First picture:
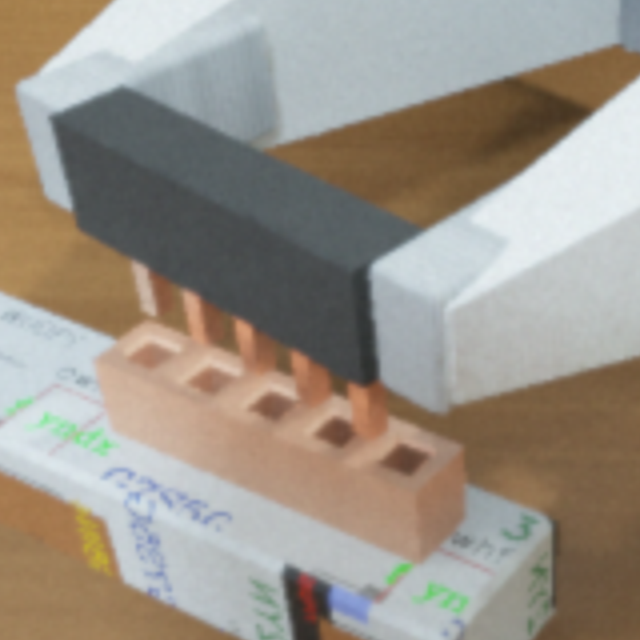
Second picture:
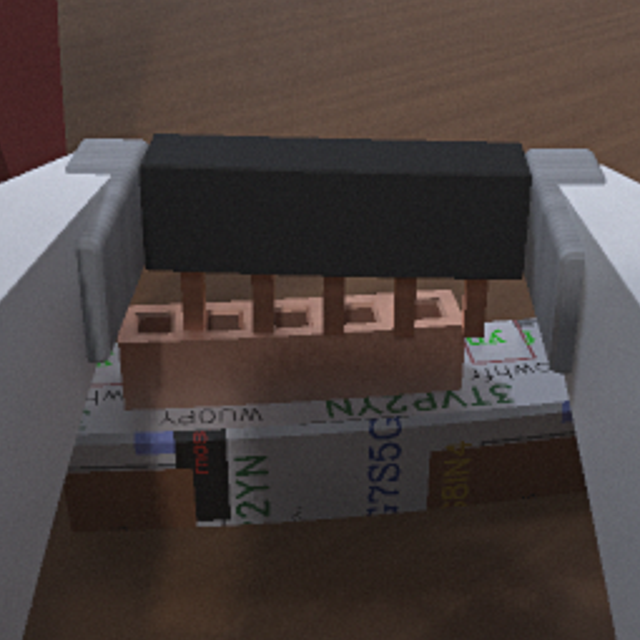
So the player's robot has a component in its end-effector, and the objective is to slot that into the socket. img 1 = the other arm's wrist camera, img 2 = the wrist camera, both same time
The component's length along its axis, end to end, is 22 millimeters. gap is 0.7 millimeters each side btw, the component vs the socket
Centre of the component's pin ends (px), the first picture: (260, 367)
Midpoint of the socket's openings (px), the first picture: (272, 401)
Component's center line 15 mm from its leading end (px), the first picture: (238, 236)
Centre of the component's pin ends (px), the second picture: (333, 330)
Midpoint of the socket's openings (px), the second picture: (291, 316)
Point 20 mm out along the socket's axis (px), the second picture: (290, 159)
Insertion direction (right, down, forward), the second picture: [-0.03, 0.94, 0.33]
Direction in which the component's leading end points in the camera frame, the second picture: [-0.03, 0.94, 0.33]
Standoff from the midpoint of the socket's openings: 0.2 mm
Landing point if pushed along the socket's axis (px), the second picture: (333, 331)
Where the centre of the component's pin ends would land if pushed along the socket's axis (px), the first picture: (260, 368)

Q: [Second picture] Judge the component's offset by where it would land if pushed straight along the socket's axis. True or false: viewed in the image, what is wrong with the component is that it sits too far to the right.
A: True

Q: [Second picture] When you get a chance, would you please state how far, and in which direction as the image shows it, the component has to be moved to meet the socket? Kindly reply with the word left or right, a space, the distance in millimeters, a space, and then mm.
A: left 4.9 mm

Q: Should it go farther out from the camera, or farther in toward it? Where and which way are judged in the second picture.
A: Farther out from the camera, 3.2 mm.

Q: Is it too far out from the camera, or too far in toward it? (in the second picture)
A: Too far in toward the camera, 3.2 mm.

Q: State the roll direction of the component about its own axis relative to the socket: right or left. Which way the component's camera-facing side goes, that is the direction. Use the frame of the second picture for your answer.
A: Left

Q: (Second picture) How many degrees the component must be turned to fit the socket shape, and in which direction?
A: 9° counterclockwise

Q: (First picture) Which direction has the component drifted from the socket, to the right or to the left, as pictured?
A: It has drifted to the left.

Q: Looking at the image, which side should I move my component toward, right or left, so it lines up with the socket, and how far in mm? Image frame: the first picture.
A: Right, 0.7 mm
